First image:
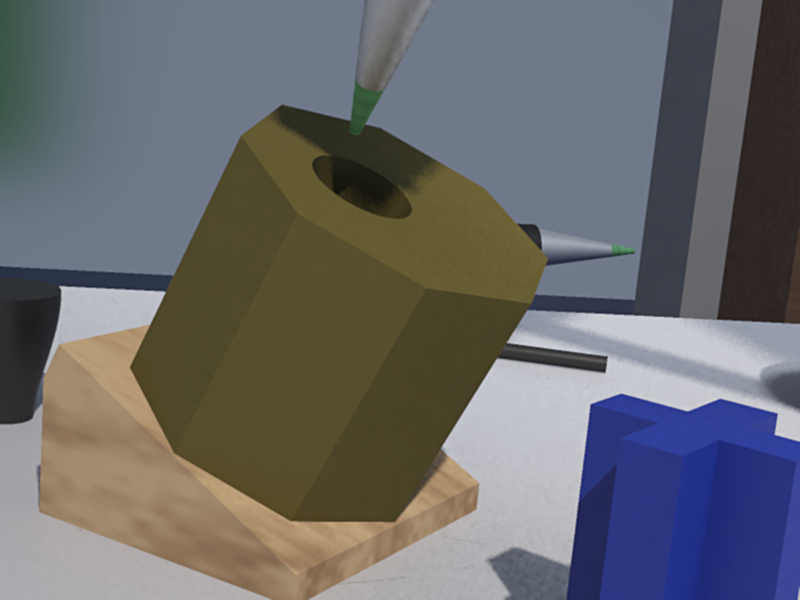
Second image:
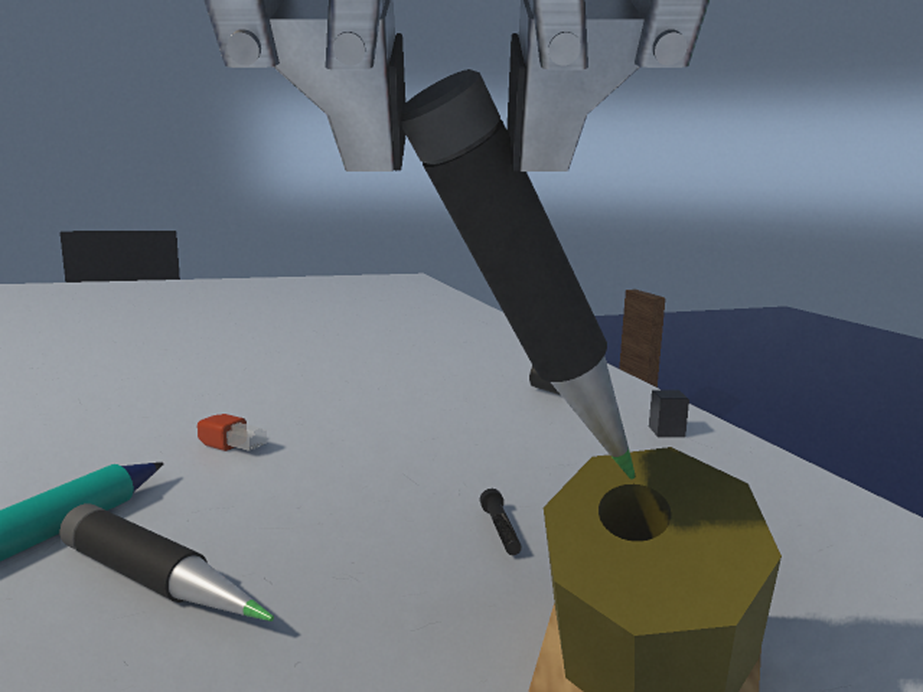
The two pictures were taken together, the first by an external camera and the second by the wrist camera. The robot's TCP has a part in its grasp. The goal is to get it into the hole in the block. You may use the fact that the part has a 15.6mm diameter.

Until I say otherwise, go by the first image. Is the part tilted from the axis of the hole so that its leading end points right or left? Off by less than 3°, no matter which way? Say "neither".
Right
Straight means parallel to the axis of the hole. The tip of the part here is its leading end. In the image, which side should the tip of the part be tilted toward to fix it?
Left
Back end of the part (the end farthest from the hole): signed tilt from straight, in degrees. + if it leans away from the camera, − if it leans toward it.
-18°
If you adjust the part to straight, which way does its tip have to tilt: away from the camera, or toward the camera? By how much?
Toward the camera, 18 degrees
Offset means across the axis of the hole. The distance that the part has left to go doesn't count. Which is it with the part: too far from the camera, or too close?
Too far from the camera, 1.1 mm.
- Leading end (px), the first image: (354, 131)
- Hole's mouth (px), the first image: (362, 186)
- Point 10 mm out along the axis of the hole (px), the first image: (393, 129)
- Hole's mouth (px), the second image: (634, 511)
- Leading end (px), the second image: (632, 476)
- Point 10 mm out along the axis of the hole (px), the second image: (634, 483)
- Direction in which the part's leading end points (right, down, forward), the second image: [0.46, 0.75, 0.47]
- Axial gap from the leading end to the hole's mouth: 6.5 mm
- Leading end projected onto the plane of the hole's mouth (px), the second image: (632, 495)
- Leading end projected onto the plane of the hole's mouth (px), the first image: (335, 169)
